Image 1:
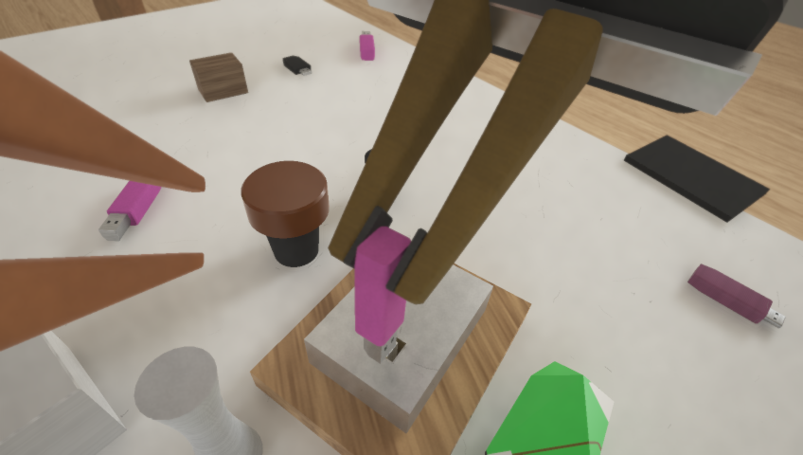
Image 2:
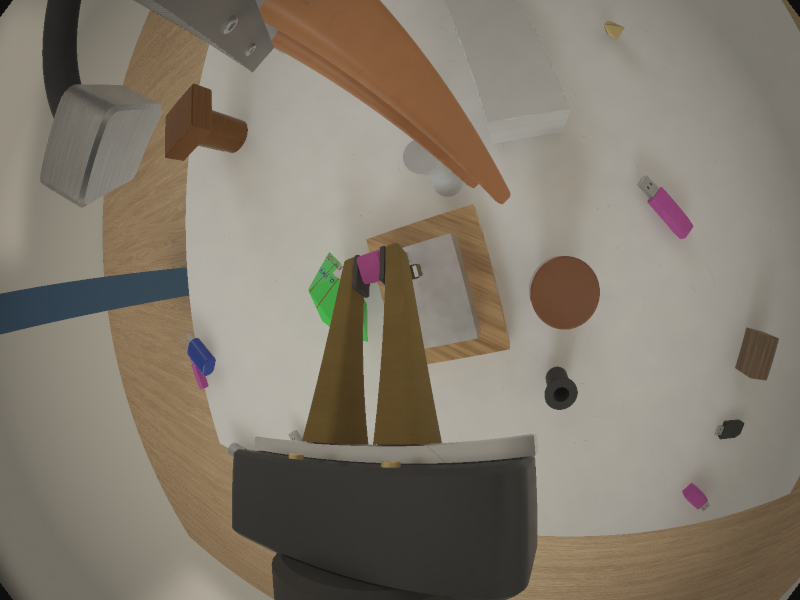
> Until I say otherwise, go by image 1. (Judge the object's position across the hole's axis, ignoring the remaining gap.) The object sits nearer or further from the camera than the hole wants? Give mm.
Nearer, 6 mm.

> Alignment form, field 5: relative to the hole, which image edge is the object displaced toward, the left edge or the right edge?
Left edge

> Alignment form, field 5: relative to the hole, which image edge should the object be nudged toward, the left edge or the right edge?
Right edge

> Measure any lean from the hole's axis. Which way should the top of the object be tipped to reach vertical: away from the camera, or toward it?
toward

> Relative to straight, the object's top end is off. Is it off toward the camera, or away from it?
away

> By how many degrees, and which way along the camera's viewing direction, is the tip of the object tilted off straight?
3.9° toward the camera
